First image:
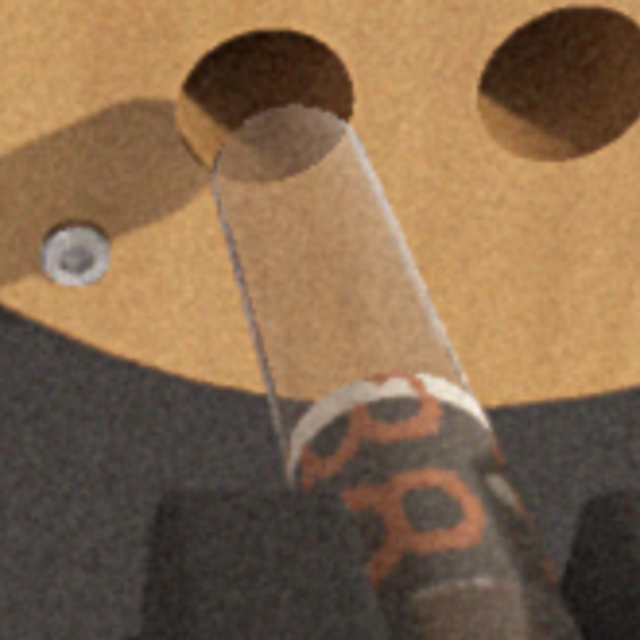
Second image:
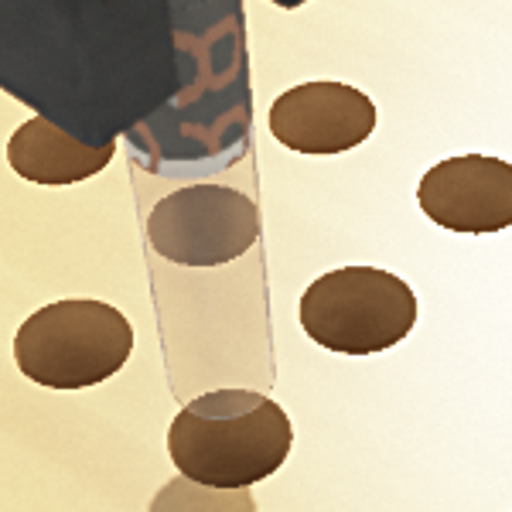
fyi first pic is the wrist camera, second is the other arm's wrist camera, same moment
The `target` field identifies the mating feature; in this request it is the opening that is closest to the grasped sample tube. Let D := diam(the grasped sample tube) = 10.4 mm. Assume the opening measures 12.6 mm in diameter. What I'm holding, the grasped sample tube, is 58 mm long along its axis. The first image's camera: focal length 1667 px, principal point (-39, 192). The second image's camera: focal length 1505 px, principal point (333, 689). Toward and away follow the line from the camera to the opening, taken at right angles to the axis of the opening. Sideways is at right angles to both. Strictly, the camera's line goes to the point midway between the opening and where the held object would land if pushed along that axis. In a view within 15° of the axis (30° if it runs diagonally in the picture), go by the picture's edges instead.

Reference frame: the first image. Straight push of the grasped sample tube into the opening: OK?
Yes. It's lined up and straight, so push it straight in.
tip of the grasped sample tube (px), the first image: (286, 167)
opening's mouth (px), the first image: (264, 107)
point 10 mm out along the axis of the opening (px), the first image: (290, 180)
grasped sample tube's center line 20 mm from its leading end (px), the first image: (350, 348)
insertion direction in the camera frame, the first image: [-0.01, -0.52, 0.85]
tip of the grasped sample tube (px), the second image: (222, 381)
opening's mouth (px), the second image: (230, 437)
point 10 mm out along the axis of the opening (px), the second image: (220, 369)
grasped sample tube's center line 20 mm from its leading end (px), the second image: (200, 220)
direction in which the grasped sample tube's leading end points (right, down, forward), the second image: [0.03, 0.49, 0.87]
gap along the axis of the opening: 8.3 mm
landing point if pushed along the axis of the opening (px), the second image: (230, 437)
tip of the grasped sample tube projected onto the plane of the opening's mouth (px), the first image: (265, 107)
